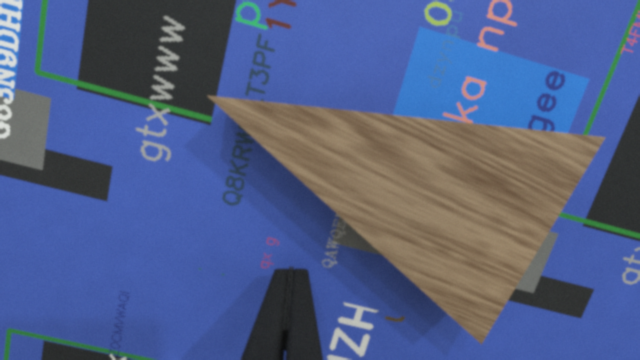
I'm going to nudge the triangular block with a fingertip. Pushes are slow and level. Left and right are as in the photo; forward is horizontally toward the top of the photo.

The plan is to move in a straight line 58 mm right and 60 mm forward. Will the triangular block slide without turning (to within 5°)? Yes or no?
No
